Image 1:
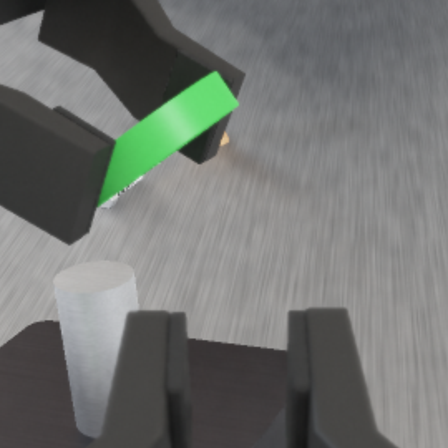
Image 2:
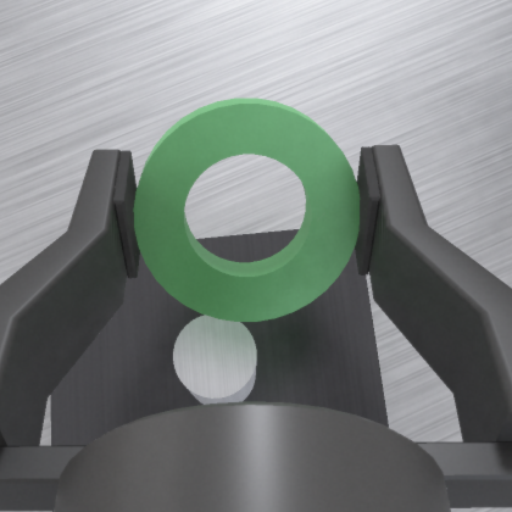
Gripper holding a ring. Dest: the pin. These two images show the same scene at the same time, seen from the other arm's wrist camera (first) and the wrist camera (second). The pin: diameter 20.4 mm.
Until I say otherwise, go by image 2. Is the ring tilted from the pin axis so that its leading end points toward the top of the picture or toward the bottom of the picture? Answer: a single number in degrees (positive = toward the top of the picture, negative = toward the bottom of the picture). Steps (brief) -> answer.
Leading end at [245, 205]
10 mm back along its center line: [248, 218]
If it were straight, that would be at [245, 190]
The difference has a component of 26.1 px toward the bottom of the picture
At about 4.71 px/mm, that's 26.1 / 4.71 = 5.5 mm
Its back end leans asin(5.5 / 10) = 33° that way, so its leading end points toward the top of the picture
=> 33

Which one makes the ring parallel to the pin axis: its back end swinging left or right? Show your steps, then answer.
Leading end at [245, 205]
10 mm back along its center line: [248, 218]
If it were straight, that would be at [245, 190]
The difference has a component of 3.0 px right
At about 4.96 px/mm, that's 3.0 / 4.96 = 0.6 mm
Its back end leans asin(0.6 / 10) = 3° that way, so its leading end points left
=> left

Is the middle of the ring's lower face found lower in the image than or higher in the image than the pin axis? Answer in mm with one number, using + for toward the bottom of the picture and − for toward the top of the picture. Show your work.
Leading end at [245, 205], pin at [214, 355]
Gap along the axis ≈ 33.5 mm
Pushed straight on, it lands at [246, 245]
Its miss has a component of 109.2 px toward the top of the picture
Scale that way ≈ 3.98 px/mm
Offset = 109.2 / 3.98 = 27.4 mm
=> -27.4
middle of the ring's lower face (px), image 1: [154, 166]
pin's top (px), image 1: [93, 276]
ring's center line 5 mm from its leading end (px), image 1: [140, 148]
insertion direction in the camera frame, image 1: [0.08, 0.88, 0.47]
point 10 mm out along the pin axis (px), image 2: [213, 349]
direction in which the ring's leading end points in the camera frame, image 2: [-0.04, -0.26, 0.97]
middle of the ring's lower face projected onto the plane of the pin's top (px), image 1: [169, 304]

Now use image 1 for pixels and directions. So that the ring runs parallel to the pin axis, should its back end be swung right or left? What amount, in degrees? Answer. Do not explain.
right, 29°
